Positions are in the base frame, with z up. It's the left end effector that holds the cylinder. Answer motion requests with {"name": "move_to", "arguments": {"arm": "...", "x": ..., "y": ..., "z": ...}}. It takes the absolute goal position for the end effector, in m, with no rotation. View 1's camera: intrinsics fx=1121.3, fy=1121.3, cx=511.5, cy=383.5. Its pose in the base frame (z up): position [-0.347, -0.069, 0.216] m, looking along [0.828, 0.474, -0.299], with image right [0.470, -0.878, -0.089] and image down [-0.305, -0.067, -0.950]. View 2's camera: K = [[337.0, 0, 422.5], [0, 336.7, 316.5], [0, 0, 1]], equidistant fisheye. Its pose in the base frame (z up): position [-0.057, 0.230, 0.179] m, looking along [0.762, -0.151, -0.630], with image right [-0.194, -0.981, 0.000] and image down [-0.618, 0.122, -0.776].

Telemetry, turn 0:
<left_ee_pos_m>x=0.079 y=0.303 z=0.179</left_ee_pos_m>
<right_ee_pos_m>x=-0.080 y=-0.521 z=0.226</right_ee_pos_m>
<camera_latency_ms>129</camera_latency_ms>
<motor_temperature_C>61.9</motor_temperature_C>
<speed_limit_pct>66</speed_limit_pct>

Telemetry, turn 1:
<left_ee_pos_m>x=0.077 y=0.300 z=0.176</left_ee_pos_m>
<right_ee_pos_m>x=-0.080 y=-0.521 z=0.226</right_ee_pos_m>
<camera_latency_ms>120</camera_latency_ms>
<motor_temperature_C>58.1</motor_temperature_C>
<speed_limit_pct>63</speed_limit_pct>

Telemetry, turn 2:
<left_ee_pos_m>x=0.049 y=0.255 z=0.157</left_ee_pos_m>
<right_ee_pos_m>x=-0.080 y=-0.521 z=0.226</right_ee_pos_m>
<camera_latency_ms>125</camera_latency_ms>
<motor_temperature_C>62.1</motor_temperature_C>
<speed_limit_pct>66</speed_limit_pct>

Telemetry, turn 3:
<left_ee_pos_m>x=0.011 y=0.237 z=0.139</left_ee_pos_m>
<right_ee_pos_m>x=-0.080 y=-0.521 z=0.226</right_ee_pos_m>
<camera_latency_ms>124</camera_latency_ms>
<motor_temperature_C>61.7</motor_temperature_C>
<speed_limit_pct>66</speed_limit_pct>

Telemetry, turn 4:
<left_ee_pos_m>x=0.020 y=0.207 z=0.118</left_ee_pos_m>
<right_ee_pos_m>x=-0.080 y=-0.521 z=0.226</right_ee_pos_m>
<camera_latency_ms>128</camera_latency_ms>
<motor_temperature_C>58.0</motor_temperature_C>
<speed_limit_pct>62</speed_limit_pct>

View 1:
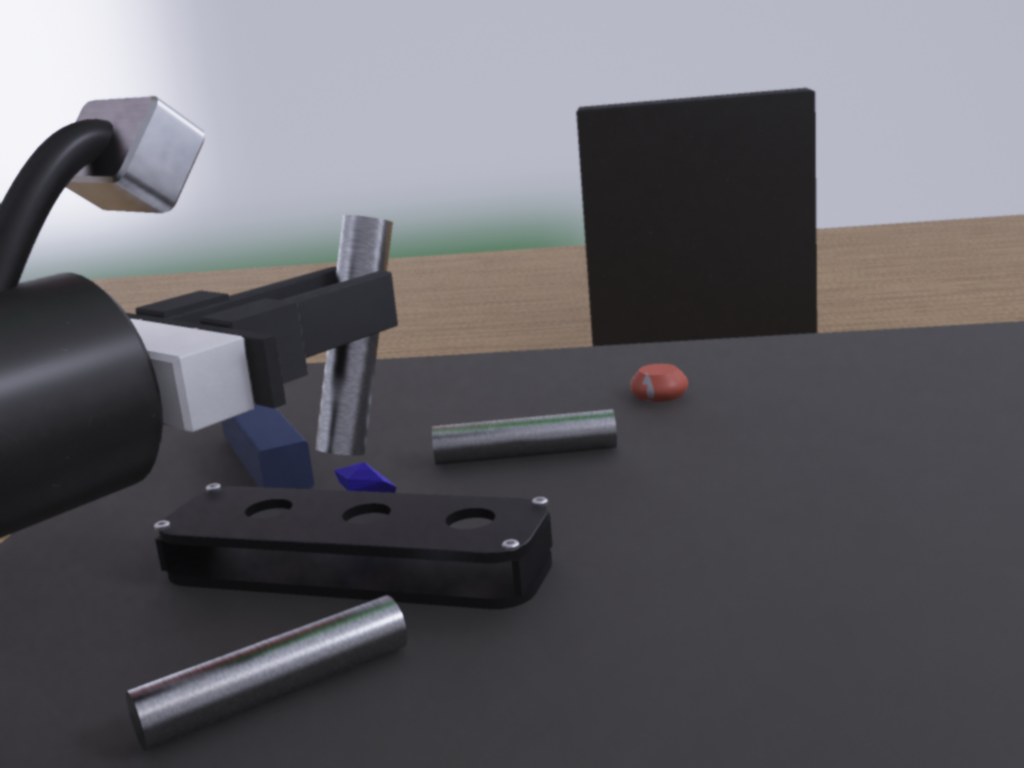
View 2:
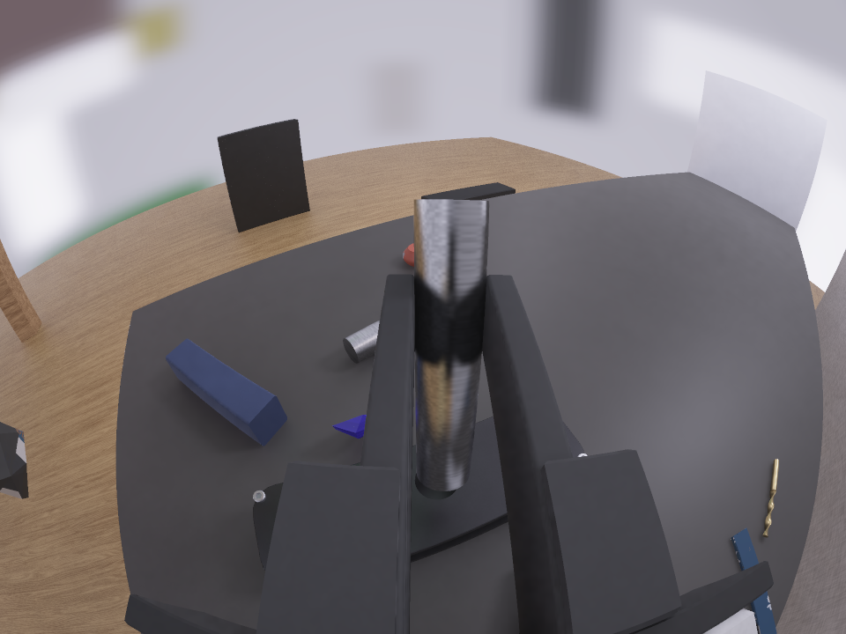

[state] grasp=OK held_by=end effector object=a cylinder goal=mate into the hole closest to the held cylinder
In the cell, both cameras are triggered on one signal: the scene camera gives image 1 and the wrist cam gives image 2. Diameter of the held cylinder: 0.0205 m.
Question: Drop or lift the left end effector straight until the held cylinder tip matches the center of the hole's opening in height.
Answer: {"name": "move_to", "arguments": {"arm": "left", "x": 0.020, "y": 0.207, "z": 0.086}}
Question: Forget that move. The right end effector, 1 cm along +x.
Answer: {"name": "move_to", "arguments": {"arm": "right", "x": -0.070, "y": -0.521, "z": 0.226}}
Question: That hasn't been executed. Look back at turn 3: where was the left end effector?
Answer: x=0.011 y=0.237 z=0.139
